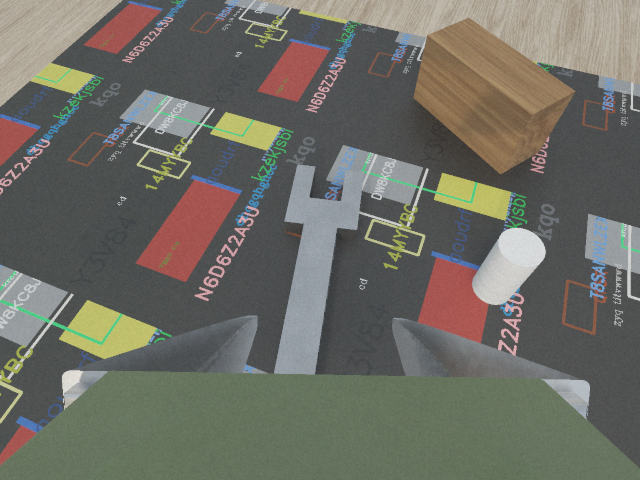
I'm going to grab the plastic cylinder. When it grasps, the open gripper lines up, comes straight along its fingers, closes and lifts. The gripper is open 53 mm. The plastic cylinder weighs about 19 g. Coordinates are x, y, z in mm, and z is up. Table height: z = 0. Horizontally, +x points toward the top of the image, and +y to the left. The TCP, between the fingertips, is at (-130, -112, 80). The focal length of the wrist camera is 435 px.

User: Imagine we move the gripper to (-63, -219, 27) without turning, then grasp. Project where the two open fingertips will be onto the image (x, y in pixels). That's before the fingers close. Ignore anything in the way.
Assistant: (461, 245) and (553, 246)

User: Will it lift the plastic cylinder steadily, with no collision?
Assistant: Yes
